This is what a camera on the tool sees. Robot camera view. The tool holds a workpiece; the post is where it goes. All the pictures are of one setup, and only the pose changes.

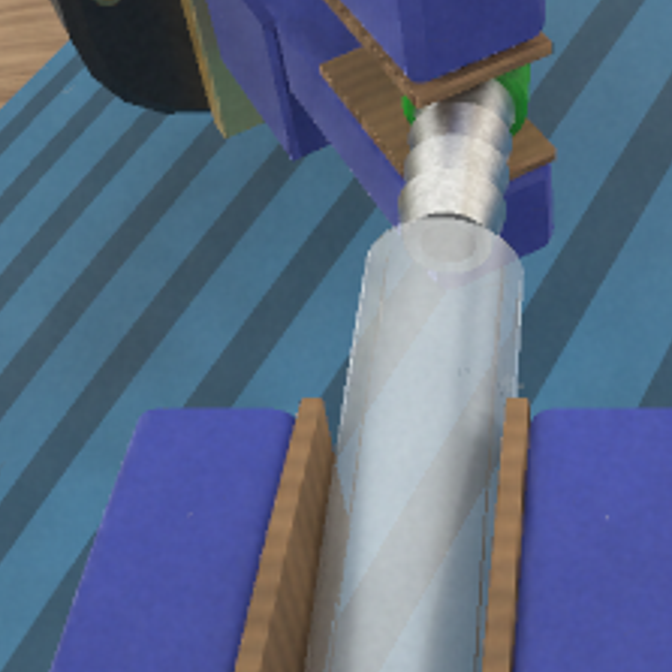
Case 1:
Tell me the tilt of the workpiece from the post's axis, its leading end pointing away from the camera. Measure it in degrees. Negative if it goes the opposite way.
0
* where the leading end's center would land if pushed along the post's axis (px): (448, 243)

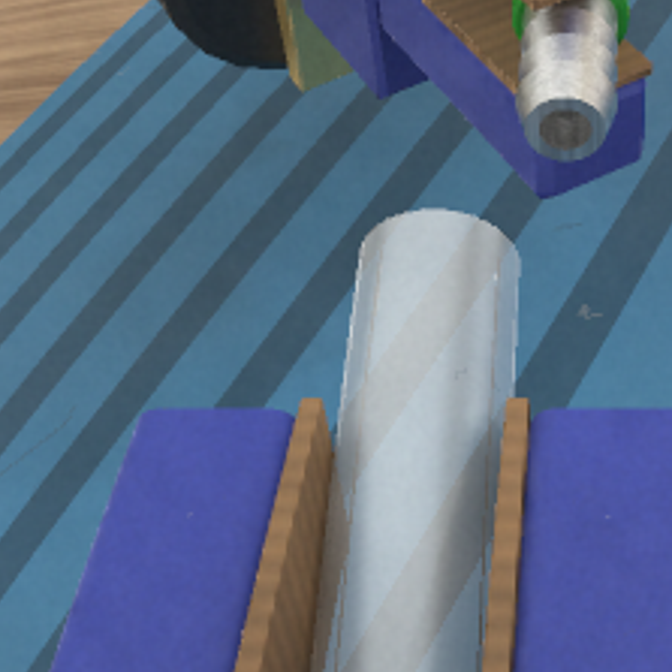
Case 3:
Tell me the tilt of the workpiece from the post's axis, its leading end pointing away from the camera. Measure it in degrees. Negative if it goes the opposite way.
-7
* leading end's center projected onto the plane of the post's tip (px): (457, 132)

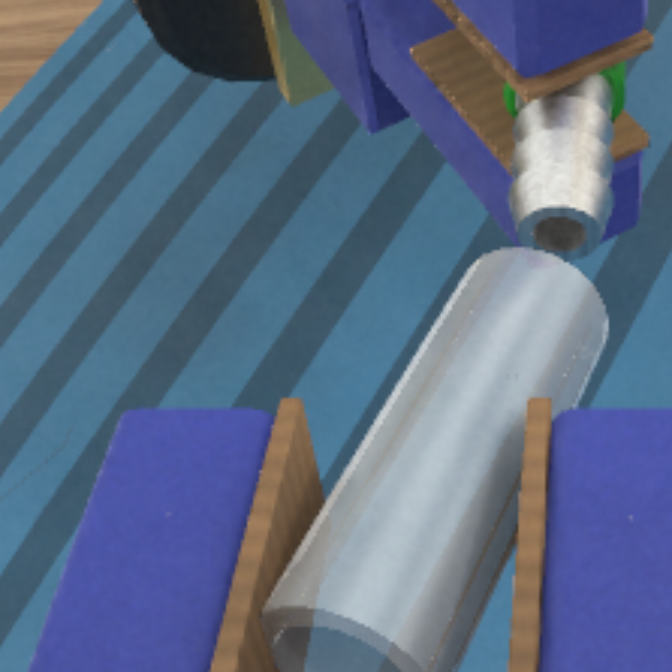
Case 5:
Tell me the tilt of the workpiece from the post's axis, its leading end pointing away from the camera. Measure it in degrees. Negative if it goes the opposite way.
14
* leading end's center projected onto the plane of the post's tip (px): (537, 236)

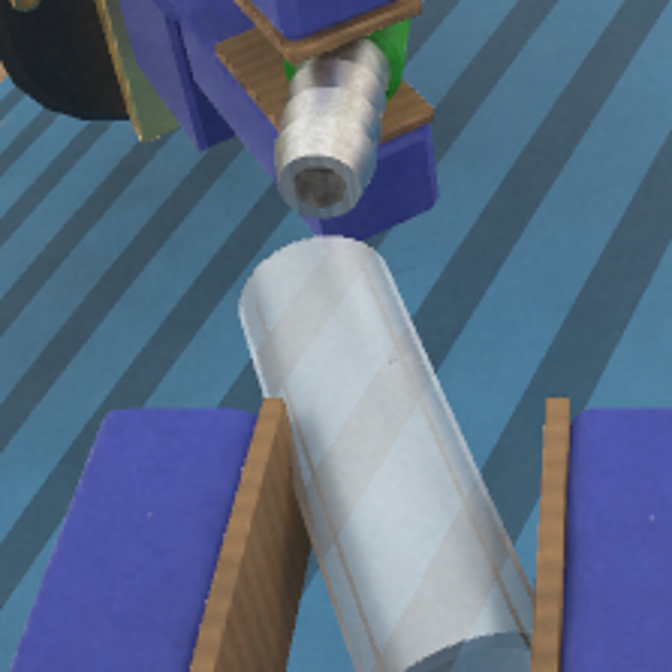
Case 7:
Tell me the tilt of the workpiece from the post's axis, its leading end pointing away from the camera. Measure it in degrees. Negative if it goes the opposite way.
7
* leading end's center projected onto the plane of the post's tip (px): (329, 210)

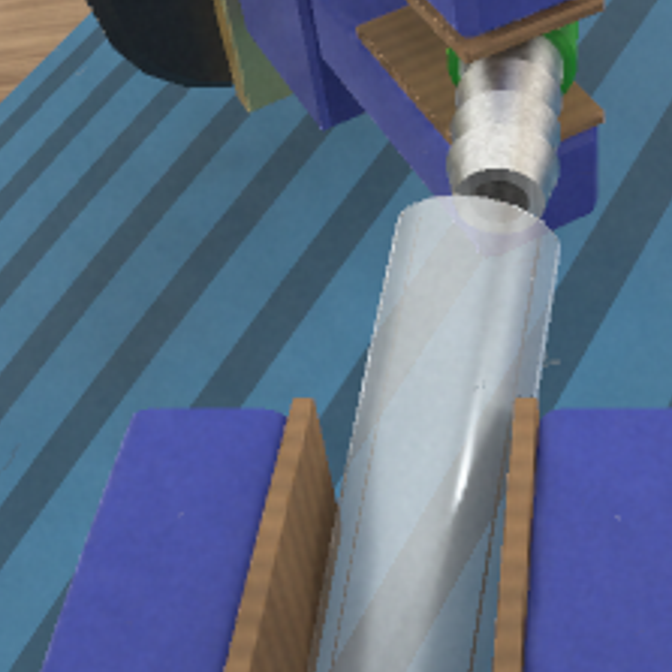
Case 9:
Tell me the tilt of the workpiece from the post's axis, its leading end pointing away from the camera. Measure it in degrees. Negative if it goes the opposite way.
-16
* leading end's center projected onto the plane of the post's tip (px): (482, 201)

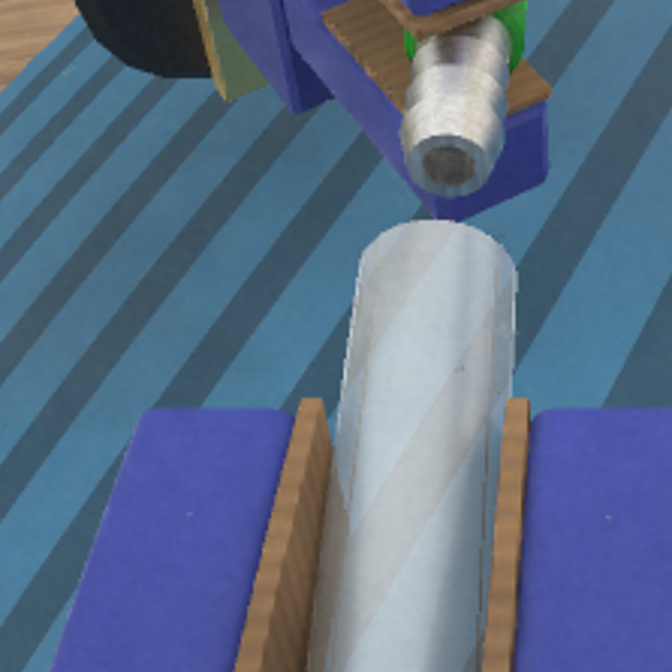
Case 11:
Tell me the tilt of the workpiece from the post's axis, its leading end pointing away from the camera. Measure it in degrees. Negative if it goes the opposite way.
1
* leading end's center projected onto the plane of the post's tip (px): (448, 183)

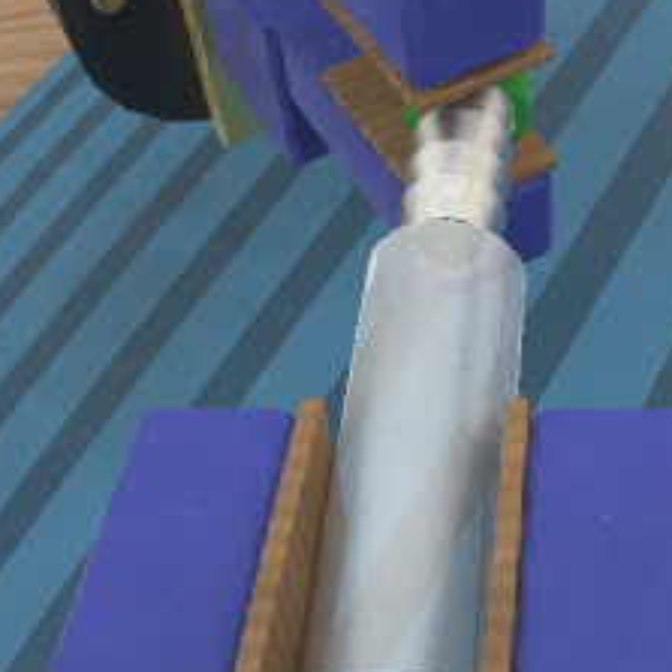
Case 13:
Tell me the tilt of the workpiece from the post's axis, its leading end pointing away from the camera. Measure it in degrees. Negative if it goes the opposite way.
0
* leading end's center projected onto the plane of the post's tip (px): (450, 248)

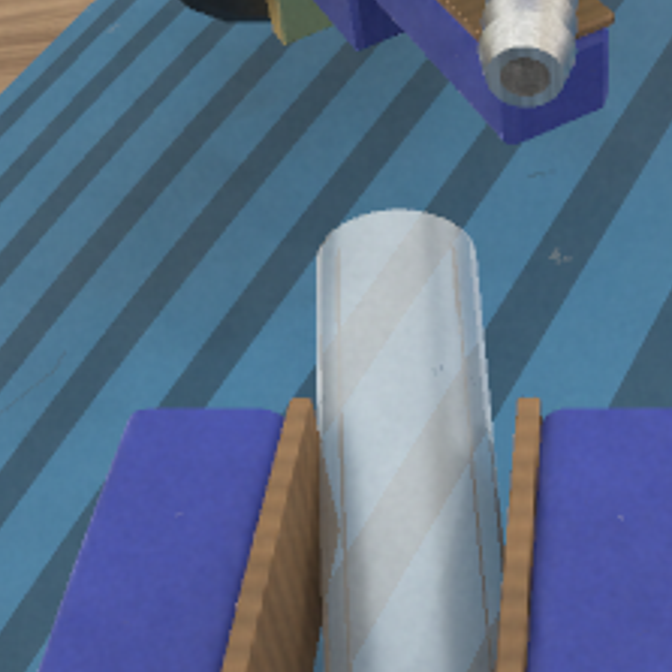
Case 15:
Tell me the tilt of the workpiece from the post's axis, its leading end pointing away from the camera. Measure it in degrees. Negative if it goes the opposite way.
-4
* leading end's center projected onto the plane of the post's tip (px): (425, 77)
